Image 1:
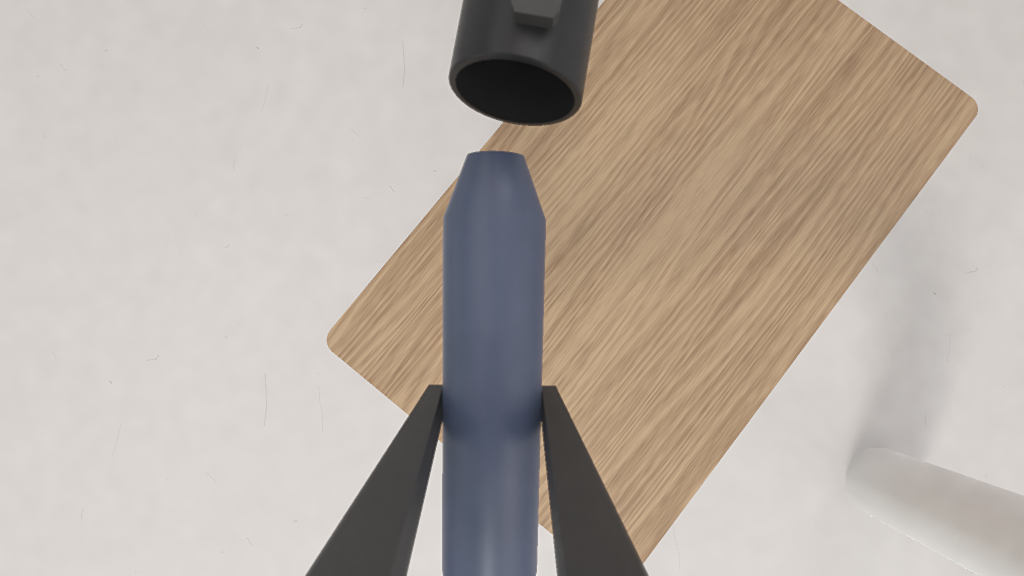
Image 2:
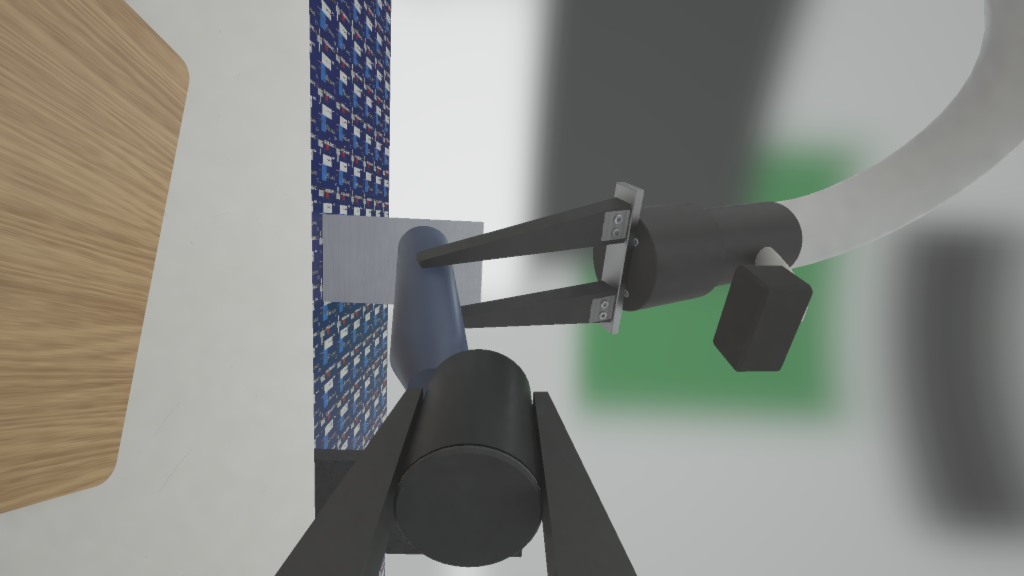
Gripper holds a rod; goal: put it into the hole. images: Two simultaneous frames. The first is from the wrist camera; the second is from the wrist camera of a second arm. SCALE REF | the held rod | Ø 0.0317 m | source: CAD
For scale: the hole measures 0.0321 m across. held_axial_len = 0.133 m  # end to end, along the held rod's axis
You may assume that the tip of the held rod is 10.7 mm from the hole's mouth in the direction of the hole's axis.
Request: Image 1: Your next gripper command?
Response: Swing the rod's back end 9° left and 10° toward the camera, pivoting on its tip. Shift the rod 2 mm right and 18 mm toward the camera. Then slide it straight in.

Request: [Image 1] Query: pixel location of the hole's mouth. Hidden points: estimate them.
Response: (514, 95)

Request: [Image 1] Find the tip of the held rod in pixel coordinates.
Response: (495, 156)

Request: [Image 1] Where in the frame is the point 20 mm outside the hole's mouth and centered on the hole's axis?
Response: (502, 168)

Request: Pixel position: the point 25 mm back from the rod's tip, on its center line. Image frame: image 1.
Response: (494, 239)

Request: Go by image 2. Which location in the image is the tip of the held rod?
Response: (431, 387)

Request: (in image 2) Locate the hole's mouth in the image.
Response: (479, 395)

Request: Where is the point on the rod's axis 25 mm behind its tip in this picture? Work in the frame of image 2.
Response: (429, 348)

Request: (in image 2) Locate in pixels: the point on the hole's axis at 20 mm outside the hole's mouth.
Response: (481, 367)

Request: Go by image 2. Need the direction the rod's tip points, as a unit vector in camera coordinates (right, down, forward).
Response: [0.19, 0.45, -0.87]

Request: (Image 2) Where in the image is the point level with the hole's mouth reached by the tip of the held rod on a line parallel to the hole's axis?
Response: (427, 403)

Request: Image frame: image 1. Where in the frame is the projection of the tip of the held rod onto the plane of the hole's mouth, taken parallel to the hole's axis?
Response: (501, 122)

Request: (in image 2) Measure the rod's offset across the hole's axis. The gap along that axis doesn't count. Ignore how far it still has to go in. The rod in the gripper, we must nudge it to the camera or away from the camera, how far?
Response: To the camera, 7 mm.

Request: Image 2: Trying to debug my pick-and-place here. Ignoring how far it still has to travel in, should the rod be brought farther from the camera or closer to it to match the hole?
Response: Closer
